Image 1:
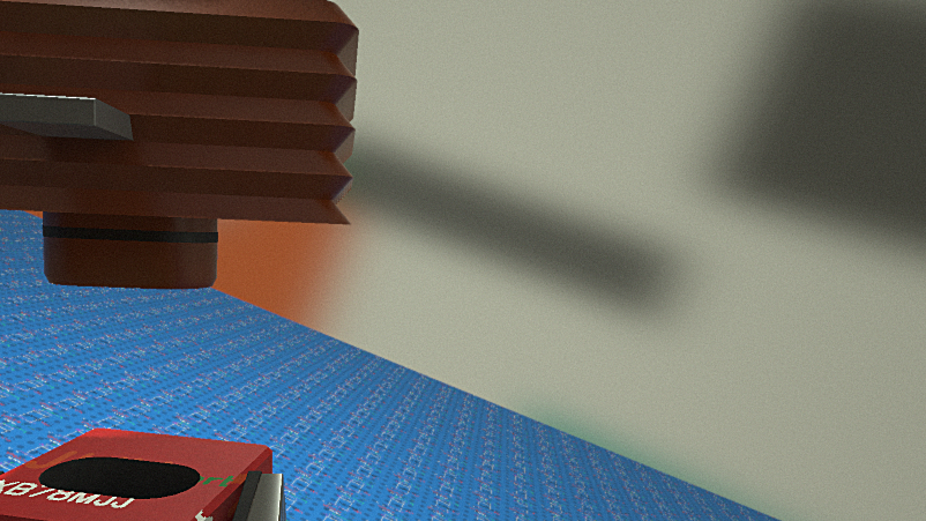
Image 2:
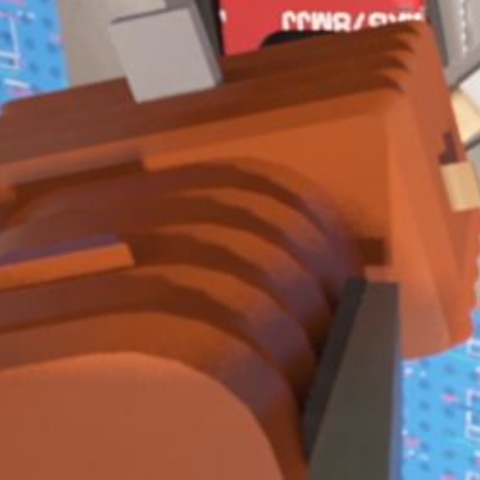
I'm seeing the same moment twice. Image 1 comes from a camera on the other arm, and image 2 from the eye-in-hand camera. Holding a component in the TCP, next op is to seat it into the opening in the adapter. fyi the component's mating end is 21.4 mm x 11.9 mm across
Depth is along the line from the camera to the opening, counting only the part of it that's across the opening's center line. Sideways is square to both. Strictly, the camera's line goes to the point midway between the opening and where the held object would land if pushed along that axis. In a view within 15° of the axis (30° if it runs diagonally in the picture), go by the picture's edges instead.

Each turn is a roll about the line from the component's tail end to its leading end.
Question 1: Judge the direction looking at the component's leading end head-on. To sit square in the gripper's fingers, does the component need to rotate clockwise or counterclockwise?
counterclockwise
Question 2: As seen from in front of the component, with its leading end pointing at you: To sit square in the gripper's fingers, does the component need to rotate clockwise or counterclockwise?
counterclockwise
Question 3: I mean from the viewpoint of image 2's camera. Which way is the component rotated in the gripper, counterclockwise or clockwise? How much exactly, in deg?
13° counterclockwise
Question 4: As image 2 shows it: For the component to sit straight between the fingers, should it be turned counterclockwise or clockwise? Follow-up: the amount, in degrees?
13° clockwise
